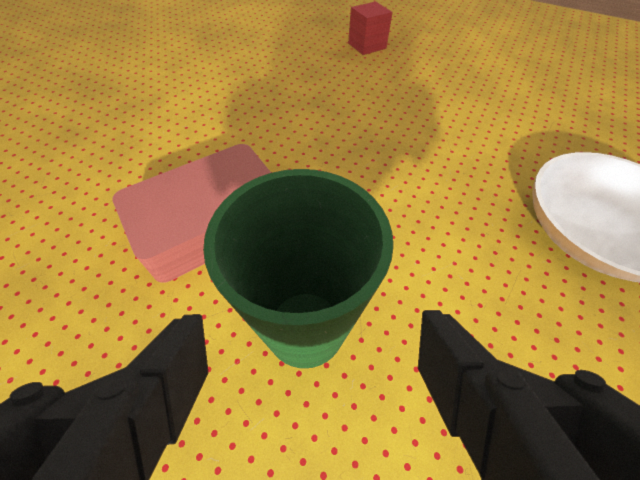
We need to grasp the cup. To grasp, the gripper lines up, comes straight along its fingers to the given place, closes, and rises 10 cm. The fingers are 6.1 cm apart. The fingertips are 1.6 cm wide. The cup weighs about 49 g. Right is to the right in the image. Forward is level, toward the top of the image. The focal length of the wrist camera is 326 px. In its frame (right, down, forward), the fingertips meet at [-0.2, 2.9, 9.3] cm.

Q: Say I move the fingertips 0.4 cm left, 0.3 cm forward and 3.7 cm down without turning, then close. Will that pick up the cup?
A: No.
